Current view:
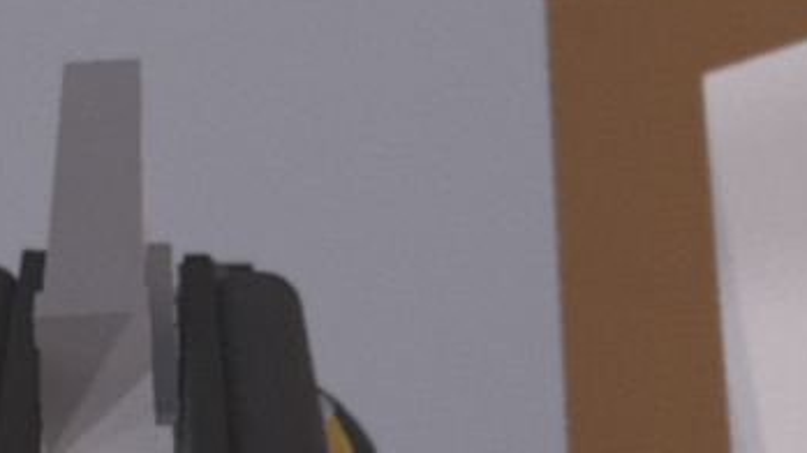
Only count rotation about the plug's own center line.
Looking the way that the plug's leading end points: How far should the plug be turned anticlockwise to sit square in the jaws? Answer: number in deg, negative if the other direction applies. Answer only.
-5
